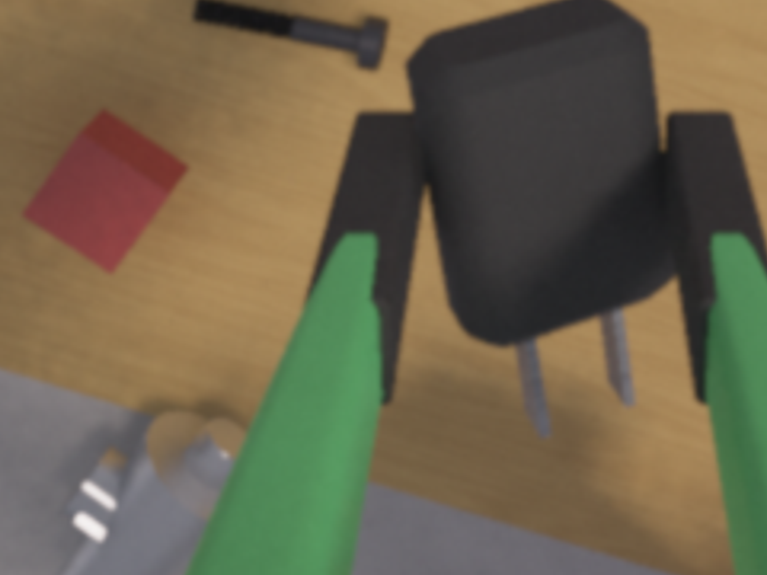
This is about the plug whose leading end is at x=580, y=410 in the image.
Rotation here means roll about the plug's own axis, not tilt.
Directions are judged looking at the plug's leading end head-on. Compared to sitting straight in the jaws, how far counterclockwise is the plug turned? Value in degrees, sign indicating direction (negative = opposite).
-21
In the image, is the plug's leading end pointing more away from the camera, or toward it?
Away
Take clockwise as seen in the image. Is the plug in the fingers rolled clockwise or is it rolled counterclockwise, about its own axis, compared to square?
Counterclockwise
